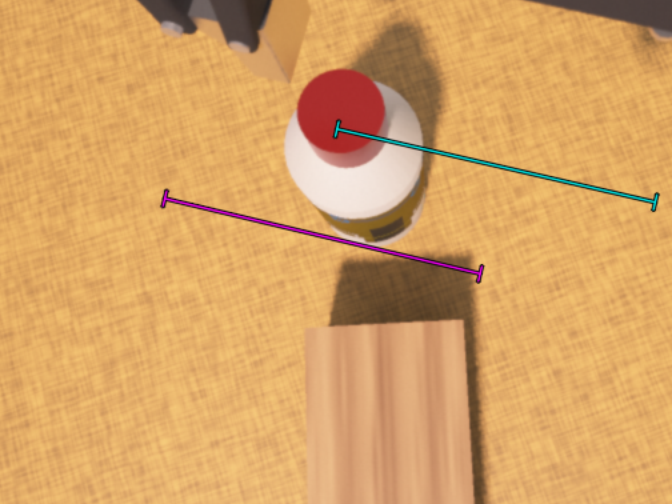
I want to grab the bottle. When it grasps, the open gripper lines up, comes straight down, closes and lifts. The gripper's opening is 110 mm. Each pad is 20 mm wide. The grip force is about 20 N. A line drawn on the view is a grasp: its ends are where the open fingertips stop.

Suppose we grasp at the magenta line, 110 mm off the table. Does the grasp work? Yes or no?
No
